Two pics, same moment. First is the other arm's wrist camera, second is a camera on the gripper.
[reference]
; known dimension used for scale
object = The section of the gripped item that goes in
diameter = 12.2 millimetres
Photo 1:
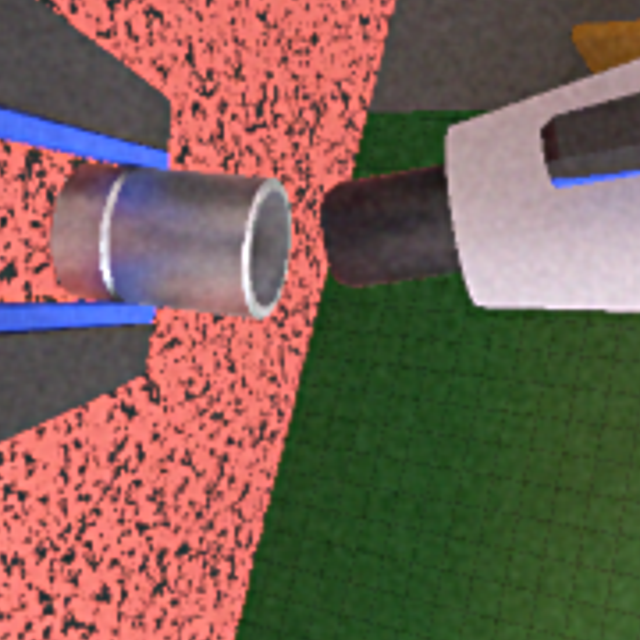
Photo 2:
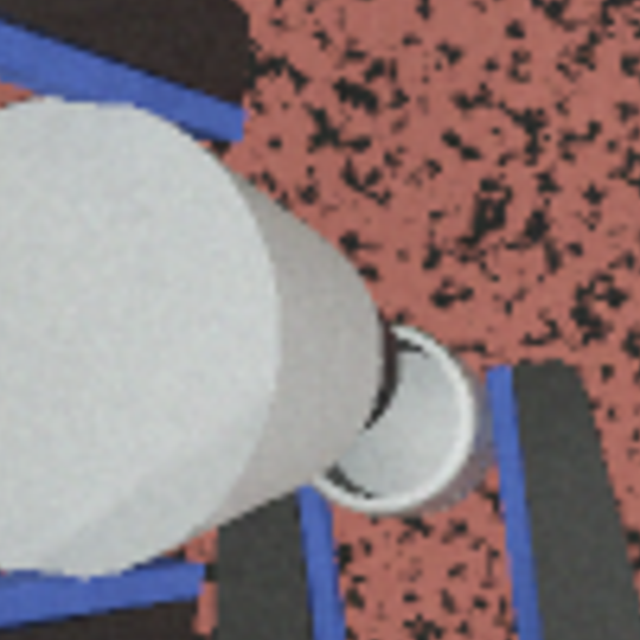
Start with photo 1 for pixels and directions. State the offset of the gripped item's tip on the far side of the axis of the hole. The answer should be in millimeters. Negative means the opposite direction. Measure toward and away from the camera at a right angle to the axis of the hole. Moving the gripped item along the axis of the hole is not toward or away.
+4

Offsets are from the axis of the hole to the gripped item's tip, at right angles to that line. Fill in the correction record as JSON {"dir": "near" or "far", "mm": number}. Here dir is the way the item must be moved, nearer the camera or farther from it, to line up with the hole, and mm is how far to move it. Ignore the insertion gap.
{"dir": "near", "mm": 4}

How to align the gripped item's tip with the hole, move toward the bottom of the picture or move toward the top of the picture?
down

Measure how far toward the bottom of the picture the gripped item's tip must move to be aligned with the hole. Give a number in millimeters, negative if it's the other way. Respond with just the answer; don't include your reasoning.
+2

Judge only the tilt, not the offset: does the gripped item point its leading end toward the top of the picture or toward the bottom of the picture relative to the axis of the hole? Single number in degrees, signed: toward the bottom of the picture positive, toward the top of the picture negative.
+14

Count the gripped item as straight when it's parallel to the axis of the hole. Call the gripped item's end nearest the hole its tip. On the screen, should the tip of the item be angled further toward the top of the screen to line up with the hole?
Yes
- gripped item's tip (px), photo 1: (334, 237)
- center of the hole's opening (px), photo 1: (270, 248)
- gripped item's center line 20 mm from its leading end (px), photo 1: (509, 209)
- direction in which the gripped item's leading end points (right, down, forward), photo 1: [-0.95, 0.14, 0.29]
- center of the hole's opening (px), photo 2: (378, 416)
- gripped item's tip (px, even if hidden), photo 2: (336, 364)
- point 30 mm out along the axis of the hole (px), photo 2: (315, 392)
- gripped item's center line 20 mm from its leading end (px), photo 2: (223, 353)
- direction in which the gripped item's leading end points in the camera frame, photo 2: [0.34, 0.00, 0.94]
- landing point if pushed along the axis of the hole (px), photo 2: (348, 370)
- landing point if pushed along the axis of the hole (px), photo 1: (283, 232)
